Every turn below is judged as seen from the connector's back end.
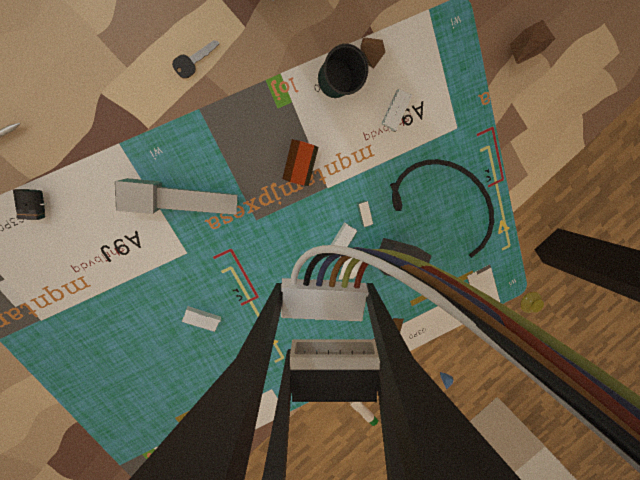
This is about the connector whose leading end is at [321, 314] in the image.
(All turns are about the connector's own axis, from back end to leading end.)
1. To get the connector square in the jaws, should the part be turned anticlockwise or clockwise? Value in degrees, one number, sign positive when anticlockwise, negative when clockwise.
-6
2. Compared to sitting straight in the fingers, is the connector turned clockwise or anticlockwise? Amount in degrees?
Anticlockwise, 6 deg
